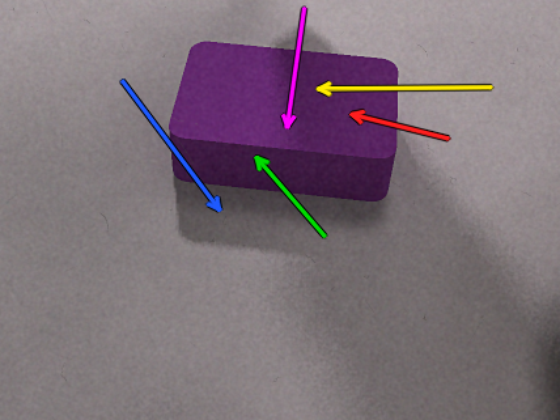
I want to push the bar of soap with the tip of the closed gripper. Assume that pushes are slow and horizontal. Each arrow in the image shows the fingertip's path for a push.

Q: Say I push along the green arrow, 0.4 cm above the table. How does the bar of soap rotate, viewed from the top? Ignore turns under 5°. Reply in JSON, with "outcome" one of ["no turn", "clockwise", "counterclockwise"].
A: {"outcome": "clockwise"}
